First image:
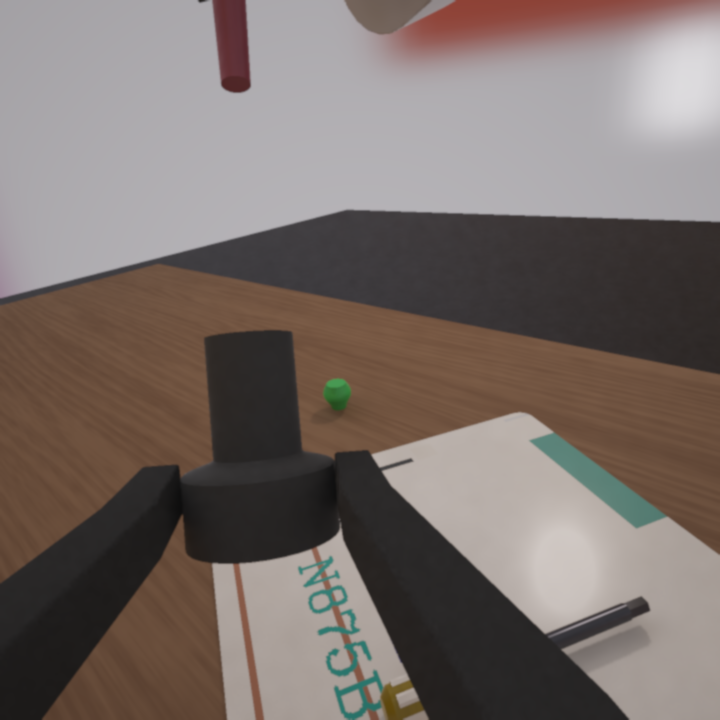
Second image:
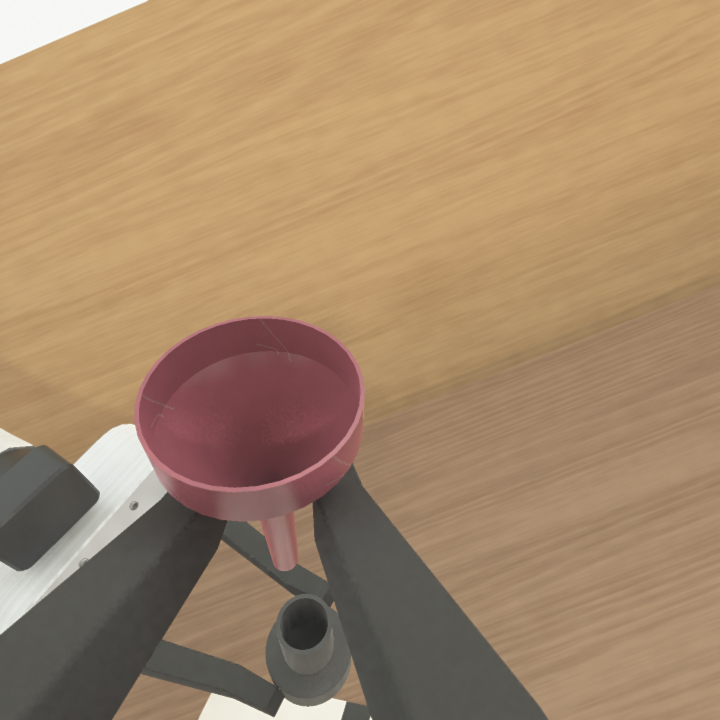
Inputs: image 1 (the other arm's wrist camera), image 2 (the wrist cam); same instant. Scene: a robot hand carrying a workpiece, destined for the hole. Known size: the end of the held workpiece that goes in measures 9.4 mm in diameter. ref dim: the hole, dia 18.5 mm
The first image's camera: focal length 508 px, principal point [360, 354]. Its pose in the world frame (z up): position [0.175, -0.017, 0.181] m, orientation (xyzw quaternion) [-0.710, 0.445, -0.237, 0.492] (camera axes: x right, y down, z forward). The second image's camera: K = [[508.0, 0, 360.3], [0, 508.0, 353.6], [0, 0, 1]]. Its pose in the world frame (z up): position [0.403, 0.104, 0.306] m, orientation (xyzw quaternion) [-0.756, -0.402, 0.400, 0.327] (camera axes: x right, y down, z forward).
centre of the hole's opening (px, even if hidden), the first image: [248, 335]
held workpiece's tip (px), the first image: [236, 84]
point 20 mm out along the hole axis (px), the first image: [242, 256]
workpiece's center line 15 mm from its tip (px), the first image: [231, 27]
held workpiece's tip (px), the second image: [285, 558]
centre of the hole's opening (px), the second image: [304, 623]
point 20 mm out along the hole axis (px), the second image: [300, 605]
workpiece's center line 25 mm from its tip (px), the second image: [277, 518]
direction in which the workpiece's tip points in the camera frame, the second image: [-0.02, 0.70, 0.72]
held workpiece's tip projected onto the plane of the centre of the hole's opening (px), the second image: [299, 626]
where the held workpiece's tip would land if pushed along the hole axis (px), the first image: [256, 334]

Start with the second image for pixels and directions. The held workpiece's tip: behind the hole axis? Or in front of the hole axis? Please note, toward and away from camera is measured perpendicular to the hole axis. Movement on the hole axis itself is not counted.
in front

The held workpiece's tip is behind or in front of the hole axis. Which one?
in front
